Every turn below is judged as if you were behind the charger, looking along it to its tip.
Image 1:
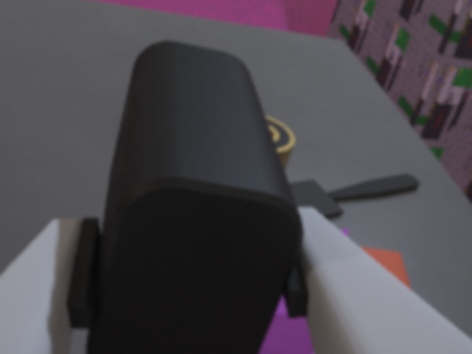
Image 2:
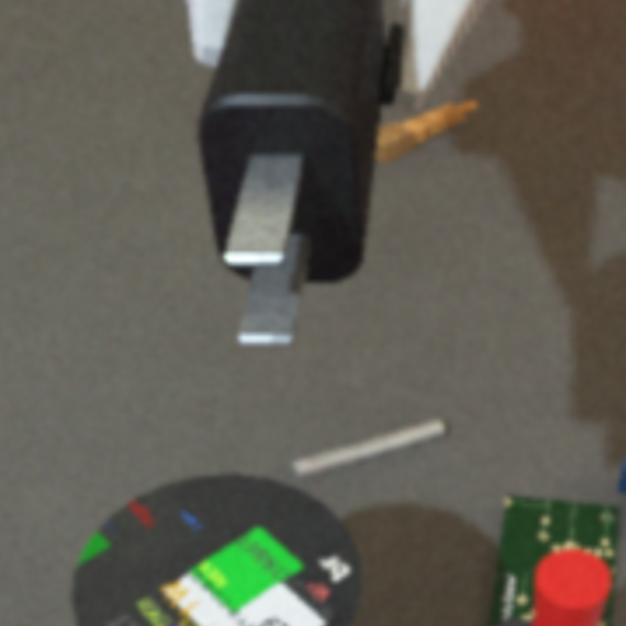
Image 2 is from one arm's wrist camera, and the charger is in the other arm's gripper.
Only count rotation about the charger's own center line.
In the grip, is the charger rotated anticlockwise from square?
No
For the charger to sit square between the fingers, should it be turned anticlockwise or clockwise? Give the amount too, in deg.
Anticlockwise, 15°
